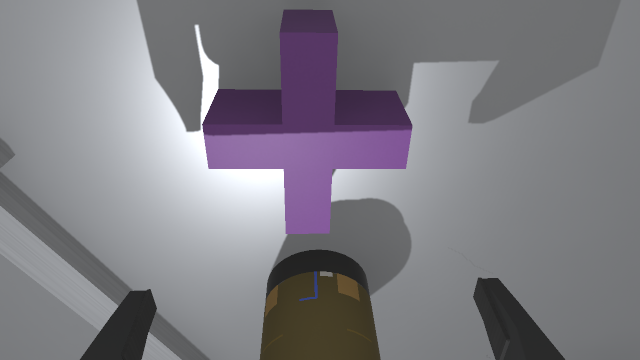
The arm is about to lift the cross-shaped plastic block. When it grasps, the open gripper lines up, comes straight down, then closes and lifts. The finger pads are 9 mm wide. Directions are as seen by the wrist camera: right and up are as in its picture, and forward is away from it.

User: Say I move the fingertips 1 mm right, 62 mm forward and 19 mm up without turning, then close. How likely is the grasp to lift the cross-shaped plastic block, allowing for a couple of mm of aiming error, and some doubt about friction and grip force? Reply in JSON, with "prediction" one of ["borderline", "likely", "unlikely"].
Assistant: {"prediction": "borderline"}

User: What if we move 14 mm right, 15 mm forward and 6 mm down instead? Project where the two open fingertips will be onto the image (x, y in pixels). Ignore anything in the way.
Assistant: [213, 305] and [500, 294]

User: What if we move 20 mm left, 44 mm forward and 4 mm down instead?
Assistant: [146, 277] and [386, 269]

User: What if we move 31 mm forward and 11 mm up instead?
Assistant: [186, 246] and [445, 237]
